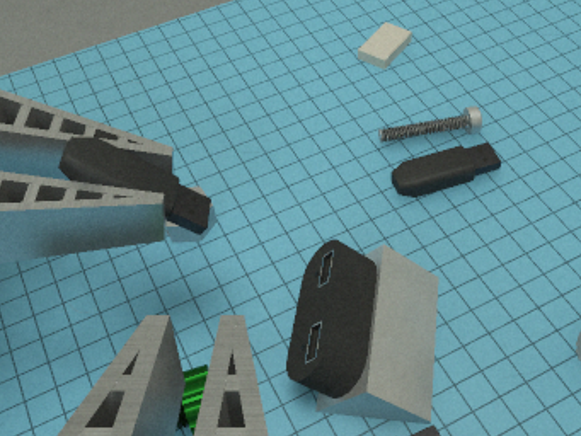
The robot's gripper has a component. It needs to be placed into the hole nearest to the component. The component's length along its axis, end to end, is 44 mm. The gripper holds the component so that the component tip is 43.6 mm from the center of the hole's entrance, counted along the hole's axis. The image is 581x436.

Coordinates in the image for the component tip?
(206, 217)

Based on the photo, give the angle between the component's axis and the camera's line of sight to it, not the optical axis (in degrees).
71

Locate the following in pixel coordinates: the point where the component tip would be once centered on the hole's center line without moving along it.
(213, 206)

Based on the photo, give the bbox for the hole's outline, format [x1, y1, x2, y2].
[319, 251, 332, 286]

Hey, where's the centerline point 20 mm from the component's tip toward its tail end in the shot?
(145, 189)

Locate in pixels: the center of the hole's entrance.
(326, 268)

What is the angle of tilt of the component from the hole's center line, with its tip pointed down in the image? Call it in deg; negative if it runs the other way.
-4

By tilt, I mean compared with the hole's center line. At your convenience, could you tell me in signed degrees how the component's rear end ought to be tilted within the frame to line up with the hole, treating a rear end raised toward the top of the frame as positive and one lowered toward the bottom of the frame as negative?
+4°

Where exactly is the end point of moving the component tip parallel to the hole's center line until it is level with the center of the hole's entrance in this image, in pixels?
(318, 278)

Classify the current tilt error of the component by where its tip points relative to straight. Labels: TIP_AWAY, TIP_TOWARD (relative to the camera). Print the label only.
TIP_AWAY

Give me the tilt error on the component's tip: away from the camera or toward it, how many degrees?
Away from the camera, 3°

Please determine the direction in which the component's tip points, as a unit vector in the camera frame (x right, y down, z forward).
[0.78, 0.37, 0.51]

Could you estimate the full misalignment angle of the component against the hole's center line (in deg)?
5
